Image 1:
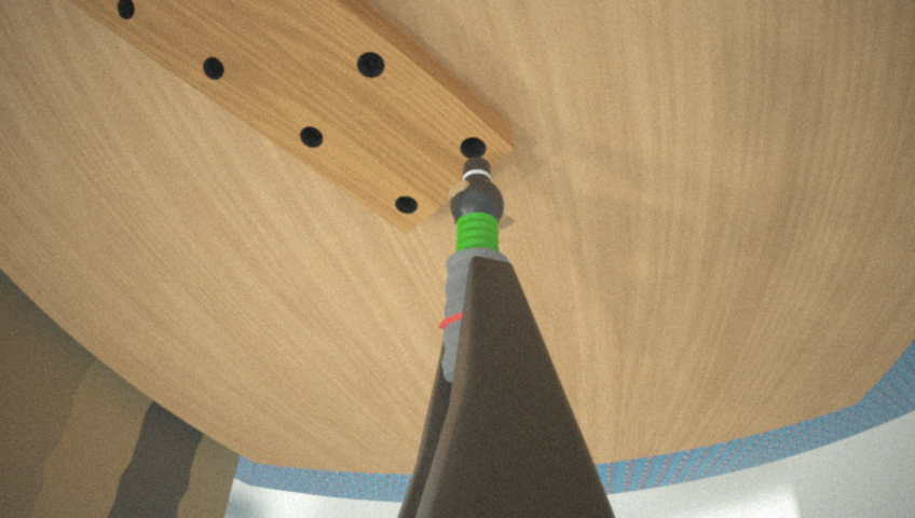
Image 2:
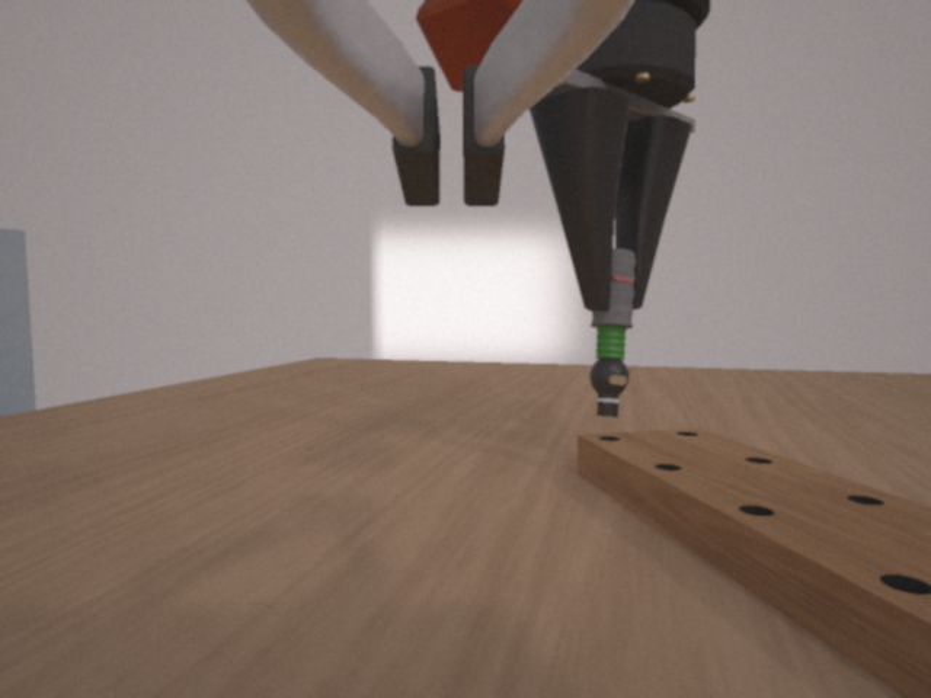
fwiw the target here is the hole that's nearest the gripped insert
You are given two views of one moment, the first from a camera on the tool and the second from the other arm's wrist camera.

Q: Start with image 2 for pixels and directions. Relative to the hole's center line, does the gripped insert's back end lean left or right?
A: Right

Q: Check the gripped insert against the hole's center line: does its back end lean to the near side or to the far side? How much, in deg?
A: Far side, 11°

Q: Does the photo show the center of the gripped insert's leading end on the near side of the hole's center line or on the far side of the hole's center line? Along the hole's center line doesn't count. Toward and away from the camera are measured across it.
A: Far side

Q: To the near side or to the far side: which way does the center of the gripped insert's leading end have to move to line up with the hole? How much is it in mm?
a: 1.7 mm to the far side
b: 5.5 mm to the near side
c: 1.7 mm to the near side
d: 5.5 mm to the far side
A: c
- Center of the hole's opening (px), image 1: [473, 148]
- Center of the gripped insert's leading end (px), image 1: [476, 166]
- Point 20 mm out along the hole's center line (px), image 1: [470, 184]
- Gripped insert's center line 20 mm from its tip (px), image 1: [477, 216]
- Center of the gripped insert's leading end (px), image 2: [607, 416]
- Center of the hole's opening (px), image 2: [609, 438]
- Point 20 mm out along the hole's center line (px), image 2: [610, 388]
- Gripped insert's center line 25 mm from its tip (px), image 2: [610, 354]
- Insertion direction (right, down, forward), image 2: [0.00, 1.00, 0.08]
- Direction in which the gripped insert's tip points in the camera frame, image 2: [-0.07, 0.99, -0.10]
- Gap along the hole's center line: 8.5 mm
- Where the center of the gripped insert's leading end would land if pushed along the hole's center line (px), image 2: [607, 437]
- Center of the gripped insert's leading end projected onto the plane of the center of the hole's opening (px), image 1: [477, 151]
